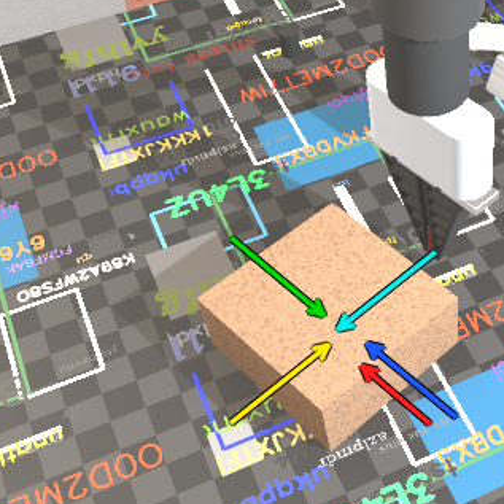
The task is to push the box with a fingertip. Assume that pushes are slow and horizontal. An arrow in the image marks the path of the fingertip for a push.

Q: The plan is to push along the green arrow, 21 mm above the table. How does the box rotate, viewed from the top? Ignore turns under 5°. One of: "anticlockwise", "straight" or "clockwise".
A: straight
